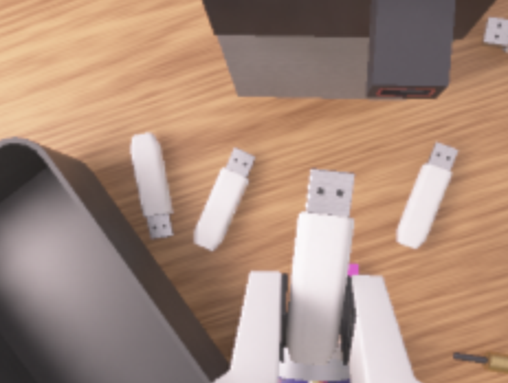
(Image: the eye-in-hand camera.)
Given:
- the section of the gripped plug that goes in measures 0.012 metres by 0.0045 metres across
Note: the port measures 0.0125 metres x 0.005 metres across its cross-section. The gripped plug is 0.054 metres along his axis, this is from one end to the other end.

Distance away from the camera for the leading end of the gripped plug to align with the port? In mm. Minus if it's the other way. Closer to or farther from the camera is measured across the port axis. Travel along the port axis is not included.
-6

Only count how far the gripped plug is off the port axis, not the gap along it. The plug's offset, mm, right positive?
-18 mm

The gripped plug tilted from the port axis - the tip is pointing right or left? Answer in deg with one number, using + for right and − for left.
5

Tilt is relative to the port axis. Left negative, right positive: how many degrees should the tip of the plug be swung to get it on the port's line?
-5°
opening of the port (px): [405, 92]
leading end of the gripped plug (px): [332, 171]
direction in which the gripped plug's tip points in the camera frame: [0.11, -0.98, -0.14]
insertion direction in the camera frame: [0.03, -0.99, -0.13]
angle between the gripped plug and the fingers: 58 degrees
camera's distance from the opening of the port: 14.2 cm
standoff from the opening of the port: 19 mm
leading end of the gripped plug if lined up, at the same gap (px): [400, 169]
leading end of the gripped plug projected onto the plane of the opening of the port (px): [336, 99]
